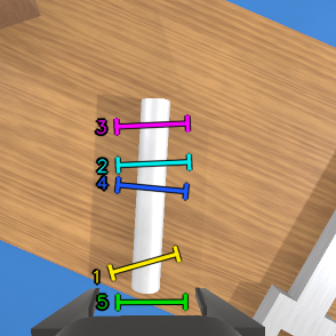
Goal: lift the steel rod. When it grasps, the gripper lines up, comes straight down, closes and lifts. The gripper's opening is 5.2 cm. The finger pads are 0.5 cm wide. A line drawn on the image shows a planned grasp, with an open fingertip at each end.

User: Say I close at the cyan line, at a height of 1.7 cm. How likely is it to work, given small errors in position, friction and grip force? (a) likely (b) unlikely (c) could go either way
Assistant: b
